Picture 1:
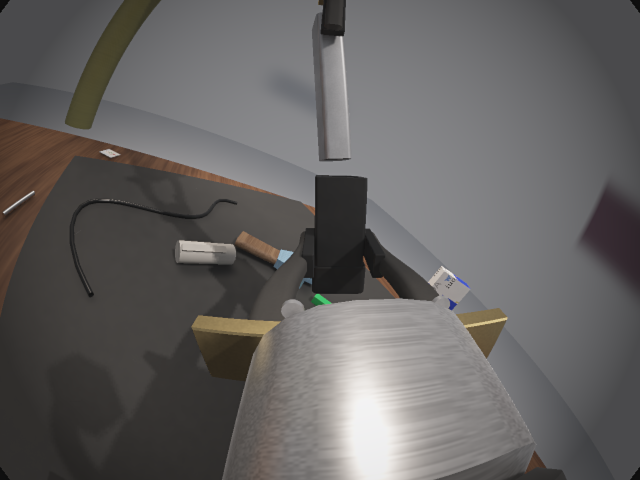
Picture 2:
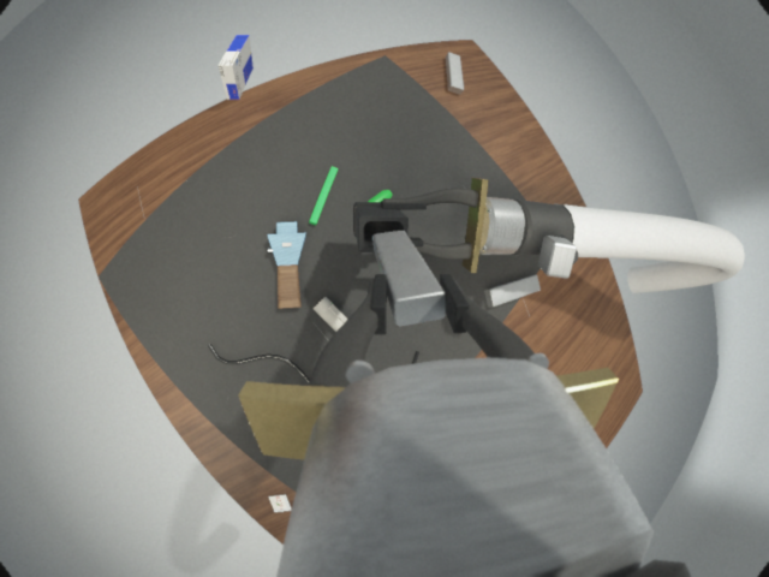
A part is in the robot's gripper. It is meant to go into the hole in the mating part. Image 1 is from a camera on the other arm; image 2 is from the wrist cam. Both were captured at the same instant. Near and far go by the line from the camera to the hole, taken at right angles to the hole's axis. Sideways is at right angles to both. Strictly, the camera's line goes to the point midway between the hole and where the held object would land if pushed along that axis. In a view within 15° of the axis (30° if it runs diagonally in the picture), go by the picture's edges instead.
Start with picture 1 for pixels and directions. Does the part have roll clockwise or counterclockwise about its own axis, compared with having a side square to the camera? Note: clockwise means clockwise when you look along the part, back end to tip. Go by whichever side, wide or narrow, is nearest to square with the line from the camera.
Counterclockwise

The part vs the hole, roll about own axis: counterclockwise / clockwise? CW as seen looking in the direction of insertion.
Counterclockwise

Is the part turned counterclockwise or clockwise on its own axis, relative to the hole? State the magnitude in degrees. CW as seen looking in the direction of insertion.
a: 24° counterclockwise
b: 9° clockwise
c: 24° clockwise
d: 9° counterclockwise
d

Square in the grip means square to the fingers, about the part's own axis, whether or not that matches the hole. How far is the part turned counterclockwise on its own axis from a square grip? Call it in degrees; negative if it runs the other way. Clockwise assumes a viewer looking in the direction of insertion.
5

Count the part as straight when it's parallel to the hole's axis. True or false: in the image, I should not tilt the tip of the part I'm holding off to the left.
False

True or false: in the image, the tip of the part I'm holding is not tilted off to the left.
True

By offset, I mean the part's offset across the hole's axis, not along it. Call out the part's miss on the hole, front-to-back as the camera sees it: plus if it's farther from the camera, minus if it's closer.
-3.4 mm

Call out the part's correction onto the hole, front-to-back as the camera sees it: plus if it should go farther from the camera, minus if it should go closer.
+3.4 mm

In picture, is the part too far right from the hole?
No

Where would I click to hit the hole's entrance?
(338, 176)

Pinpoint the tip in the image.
(334, 160)

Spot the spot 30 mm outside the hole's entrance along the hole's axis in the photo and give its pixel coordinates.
(339, 124)

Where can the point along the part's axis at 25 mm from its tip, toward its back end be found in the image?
(332, 116)

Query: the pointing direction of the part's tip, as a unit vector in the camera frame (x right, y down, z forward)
[0.05, 0.96, 0.28]

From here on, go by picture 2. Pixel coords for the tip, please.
(389, 241)

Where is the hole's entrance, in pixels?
(383, 234)

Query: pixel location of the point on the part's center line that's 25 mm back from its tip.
(395, 254)

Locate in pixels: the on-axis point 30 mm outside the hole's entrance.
(390, 246)

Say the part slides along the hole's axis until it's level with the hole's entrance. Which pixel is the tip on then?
(387, 238)

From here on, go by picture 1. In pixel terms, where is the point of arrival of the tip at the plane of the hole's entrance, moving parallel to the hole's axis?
(334, 176)

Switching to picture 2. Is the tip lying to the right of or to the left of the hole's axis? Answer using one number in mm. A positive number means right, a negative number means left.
1.3

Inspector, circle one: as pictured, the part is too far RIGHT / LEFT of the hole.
Right
